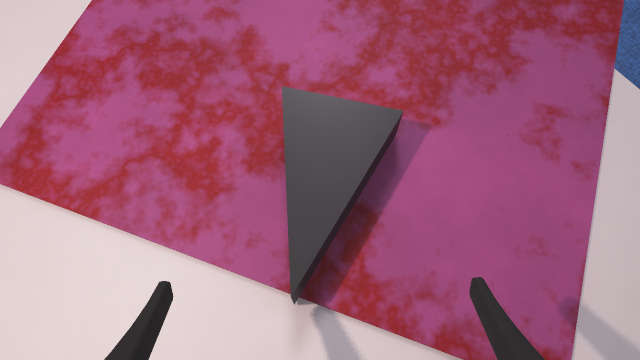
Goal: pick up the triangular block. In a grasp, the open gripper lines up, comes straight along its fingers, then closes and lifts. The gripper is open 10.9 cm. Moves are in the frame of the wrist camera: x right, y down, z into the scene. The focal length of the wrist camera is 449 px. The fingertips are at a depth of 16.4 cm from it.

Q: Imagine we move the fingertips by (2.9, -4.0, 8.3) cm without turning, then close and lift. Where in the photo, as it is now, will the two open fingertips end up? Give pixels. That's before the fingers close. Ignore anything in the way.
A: (275, 179) and (473, 177)

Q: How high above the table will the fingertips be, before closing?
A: 1.8 cm

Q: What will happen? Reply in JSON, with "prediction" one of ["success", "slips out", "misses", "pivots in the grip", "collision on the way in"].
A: {"prediction": "success"}

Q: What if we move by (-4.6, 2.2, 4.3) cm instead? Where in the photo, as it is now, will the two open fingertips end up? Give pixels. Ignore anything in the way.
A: (103, 314) and (340, 311)

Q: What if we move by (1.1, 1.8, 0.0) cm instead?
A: (202, 337) and (500, 333)

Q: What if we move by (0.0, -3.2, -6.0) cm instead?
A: (85, 216) and (558, 210)

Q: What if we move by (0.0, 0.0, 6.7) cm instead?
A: (214, 257) and (426, 255)

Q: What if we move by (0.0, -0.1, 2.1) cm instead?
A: (188, 275) and (453, 271)

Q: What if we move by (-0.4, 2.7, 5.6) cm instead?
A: (200, 317) and (423, 315)
